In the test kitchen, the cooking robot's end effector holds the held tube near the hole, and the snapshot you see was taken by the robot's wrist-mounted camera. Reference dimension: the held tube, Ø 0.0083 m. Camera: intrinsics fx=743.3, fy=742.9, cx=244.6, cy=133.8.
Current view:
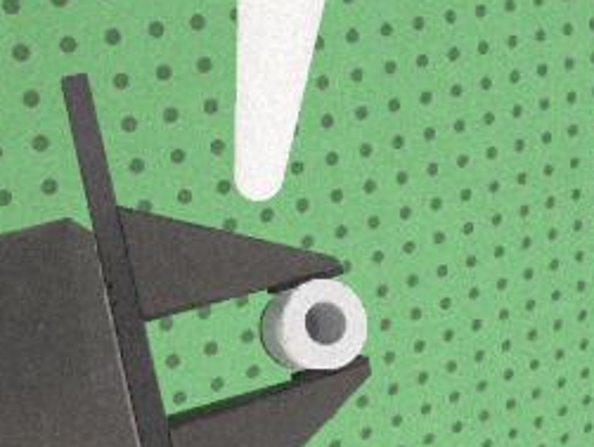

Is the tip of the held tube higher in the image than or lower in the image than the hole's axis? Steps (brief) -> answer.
Tip at (258, 177), hole at (325, 323)
Gap along the axis ≈ 28.9 mm
Pushed straight in, it lands at (233, 210)
Its miss has a component of 110.6 px toward the top of the picture
Scale that way ≈ 4.88 px/mm
Offset = 110.6 / 4.88 = 22.7 mm
Answer: Higher
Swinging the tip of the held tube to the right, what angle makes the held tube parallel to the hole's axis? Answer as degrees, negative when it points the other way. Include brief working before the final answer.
Tip at (258, 177)
50 mm back along its center line: (275, 45)
If it were straight, that would be at (342, 66)
The difference has a component of 65.9 px to the left
At about 8.94 px/mm, that's 65.9 / 8.94 = 7.4 mm
Its back end leans asin(7.4 / 50) = 9° that way, so its tip points to the right
Answer: -9
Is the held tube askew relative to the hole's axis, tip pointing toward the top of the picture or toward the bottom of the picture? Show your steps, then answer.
Tip at (258, 177)
50 mm back along its center line: (275, 45)
If it were straight, that would be at (342, 66)
The difference has a component of 18.6 px toward the top of the picture
At about 8.46 px/mm, that's 18.6 / 8.46 = 2.2 mm
Its back end leans asin(2.2 / 50) = 3° that way, so its tip points toward the bottom of the picture
Answer: Down
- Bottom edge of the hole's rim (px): (326, 345)
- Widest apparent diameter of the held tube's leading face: 48 px
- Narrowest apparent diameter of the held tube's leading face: 46 px
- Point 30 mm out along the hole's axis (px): (374, 312)
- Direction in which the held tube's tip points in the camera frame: [-0.02, 0.34, 0.94]
